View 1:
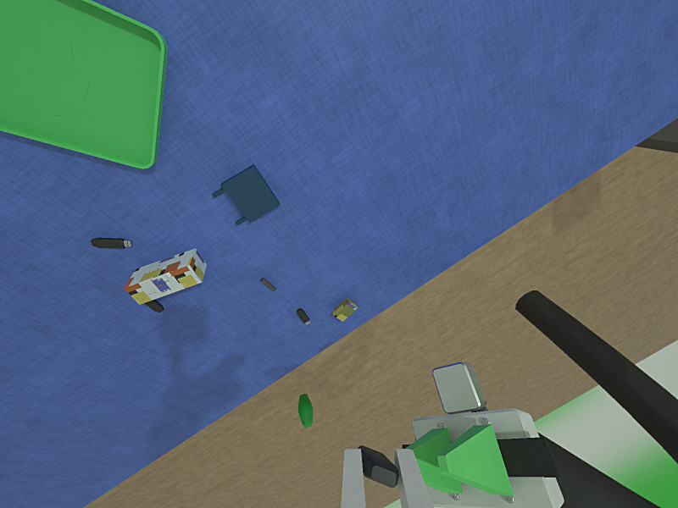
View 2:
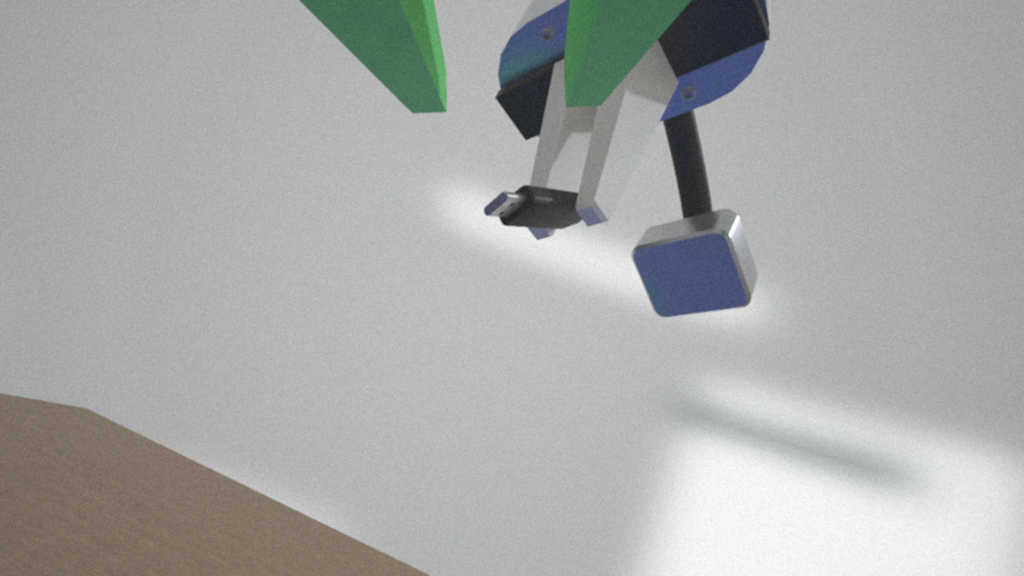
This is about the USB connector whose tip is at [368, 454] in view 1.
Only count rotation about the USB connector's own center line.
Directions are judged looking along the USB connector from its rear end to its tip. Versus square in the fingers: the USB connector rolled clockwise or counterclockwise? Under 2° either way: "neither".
Clockwise

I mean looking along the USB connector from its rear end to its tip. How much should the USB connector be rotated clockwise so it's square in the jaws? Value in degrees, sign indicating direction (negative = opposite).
-19

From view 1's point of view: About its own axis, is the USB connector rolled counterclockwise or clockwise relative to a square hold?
Clockwise

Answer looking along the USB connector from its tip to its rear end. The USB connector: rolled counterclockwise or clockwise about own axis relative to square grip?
Counterclockwise

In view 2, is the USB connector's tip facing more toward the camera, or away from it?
Toward
